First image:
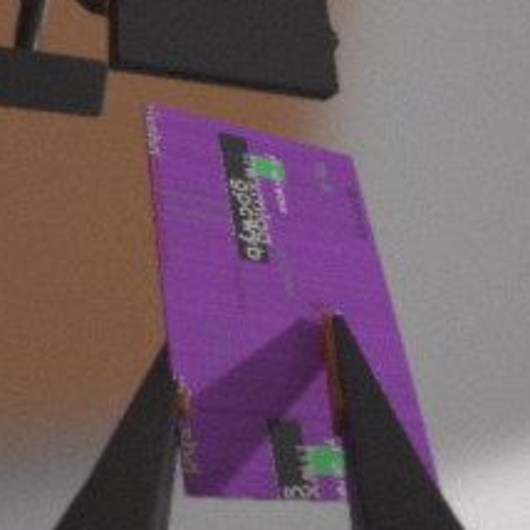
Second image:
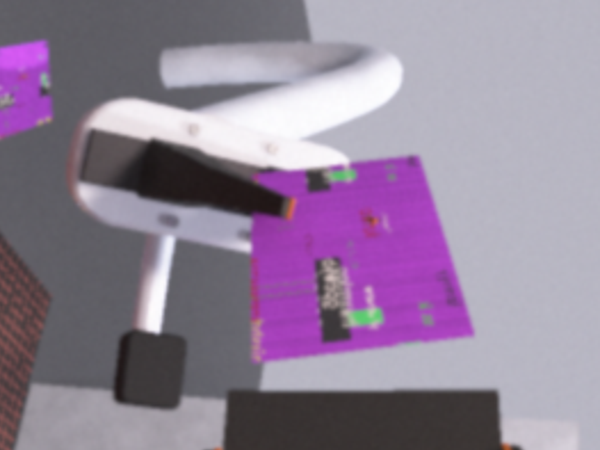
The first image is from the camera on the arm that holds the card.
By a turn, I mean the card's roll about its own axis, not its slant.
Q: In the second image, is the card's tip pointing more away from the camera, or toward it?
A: Toward
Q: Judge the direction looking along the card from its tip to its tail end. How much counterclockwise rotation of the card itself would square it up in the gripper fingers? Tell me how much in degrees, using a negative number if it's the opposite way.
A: -29.6
